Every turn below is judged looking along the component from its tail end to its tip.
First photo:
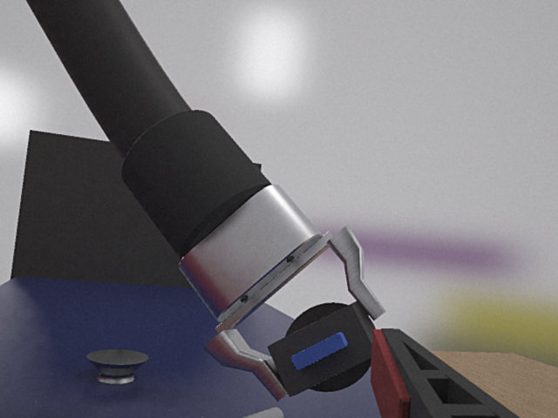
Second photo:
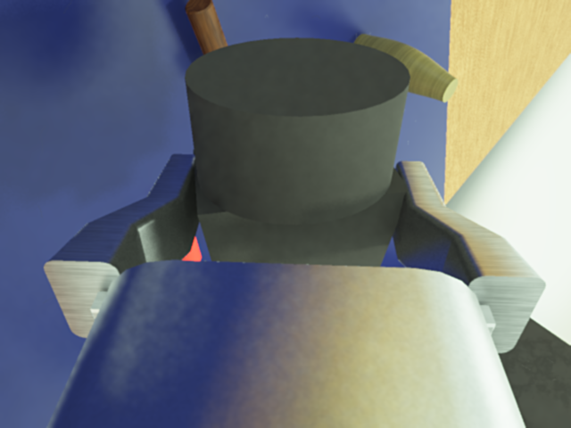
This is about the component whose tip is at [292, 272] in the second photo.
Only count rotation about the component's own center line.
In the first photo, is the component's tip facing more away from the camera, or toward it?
toward

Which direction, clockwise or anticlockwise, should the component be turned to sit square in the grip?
clockwise
